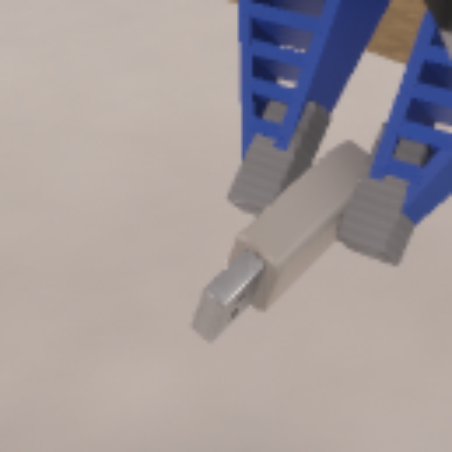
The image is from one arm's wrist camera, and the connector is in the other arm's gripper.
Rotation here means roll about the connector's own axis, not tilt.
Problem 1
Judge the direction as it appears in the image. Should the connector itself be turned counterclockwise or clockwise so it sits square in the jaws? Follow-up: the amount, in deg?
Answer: Counterclockwise, 28°
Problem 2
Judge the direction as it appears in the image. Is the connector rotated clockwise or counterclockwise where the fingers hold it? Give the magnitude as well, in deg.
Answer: Clockwise, 28°
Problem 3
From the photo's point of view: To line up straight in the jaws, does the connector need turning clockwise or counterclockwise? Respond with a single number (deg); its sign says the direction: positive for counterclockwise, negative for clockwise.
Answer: +28
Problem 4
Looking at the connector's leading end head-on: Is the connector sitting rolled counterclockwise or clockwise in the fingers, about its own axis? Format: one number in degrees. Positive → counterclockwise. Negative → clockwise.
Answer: -28
